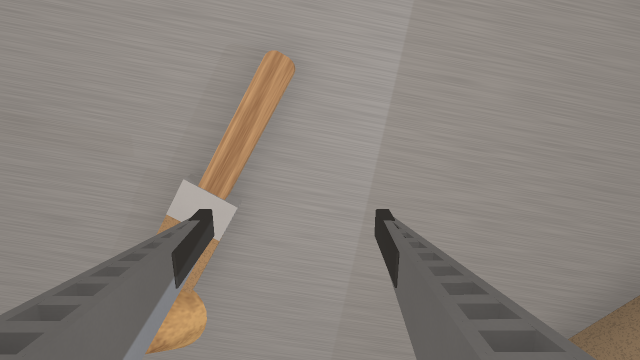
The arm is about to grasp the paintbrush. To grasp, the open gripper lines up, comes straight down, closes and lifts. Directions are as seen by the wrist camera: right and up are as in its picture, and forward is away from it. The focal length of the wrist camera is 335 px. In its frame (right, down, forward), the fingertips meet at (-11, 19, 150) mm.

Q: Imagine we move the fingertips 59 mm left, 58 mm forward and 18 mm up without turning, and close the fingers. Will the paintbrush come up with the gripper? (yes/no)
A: yes

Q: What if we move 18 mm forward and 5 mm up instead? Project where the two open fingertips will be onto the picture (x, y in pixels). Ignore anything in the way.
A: (225, 208) and (368, 208)

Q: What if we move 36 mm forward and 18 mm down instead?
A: (234, 247) and (364, 247)

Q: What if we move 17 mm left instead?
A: (174, 222) and (335, 222)

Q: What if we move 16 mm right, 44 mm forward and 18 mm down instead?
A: (264, 243) and (389, 243)
